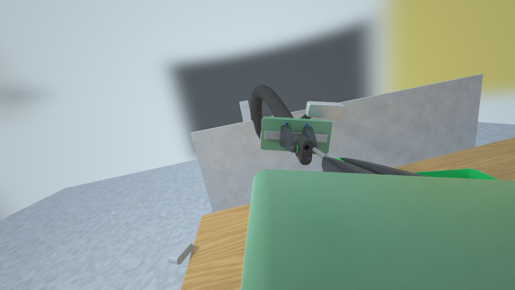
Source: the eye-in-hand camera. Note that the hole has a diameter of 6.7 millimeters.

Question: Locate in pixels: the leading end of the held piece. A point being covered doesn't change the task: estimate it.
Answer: (314, 149)
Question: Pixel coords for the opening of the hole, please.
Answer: (307, 147)
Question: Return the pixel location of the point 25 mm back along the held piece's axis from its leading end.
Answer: (322, 155)
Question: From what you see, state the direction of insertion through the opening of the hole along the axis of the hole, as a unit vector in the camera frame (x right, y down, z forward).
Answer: [0.01, -0.23, 0.97]
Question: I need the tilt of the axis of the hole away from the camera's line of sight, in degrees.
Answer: 20°
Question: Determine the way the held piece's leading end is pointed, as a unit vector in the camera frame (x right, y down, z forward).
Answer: [-0.01, -0.19, 0.98]
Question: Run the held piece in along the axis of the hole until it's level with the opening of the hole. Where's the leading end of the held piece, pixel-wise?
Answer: (309, 144)
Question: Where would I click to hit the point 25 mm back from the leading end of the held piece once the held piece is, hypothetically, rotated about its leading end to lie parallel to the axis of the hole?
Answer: (322, 156)
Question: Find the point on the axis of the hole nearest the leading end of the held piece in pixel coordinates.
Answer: (312, 153)
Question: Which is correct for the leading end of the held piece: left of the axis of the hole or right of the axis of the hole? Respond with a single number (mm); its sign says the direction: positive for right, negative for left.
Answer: +2.2
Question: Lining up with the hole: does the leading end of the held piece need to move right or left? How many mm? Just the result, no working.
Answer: left, 2.2 mm
